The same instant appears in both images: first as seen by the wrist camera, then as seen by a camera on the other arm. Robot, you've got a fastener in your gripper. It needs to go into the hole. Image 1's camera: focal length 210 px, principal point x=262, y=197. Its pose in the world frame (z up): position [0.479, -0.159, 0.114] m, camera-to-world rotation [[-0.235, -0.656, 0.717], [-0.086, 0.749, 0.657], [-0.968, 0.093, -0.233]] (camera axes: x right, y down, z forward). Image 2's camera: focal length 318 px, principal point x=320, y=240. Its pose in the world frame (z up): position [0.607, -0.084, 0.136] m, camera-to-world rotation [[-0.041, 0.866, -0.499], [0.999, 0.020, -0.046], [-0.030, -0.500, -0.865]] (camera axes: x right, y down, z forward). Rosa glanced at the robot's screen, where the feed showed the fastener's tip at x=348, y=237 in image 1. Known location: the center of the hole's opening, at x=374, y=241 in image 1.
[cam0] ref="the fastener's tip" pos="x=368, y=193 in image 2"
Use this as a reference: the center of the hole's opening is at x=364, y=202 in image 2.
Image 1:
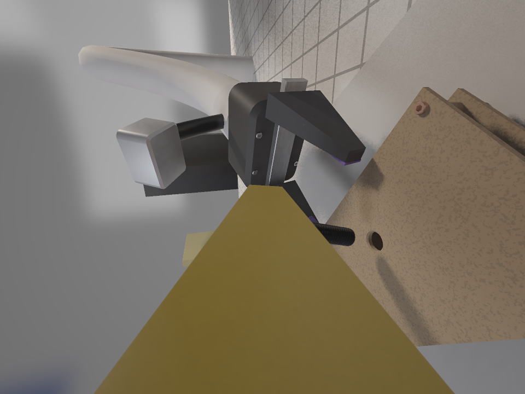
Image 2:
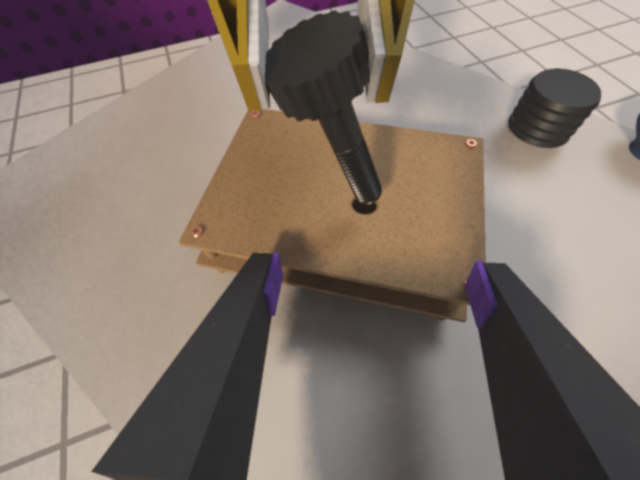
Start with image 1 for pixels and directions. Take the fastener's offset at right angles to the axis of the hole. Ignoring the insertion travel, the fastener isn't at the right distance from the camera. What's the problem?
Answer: It's too far from the camera.

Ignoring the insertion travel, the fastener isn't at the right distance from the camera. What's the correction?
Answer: Bring it closer to the camera.

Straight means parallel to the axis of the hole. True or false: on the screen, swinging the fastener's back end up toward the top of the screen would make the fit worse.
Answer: True

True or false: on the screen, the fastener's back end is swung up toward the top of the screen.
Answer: True

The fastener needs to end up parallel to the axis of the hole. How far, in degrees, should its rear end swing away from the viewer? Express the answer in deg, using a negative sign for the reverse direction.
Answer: 16

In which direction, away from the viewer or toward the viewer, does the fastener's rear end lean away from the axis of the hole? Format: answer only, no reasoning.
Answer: toward

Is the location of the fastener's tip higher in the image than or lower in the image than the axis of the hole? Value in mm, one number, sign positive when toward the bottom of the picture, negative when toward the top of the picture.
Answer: -4.5

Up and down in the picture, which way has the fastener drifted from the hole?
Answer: Up
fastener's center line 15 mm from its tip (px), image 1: x=327, y=234
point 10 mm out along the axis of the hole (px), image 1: x=358, y=244
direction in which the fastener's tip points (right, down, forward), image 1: [0.89, 0.18, 0.41]
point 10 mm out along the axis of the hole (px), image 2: x=367, y=186
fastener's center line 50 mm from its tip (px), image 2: x=317, y=69
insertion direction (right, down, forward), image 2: [0.03, 0.50, 0.87]
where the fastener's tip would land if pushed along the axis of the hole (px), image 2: x=365, y=213
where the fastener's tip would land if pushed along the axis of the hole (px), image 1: x=368, y=233
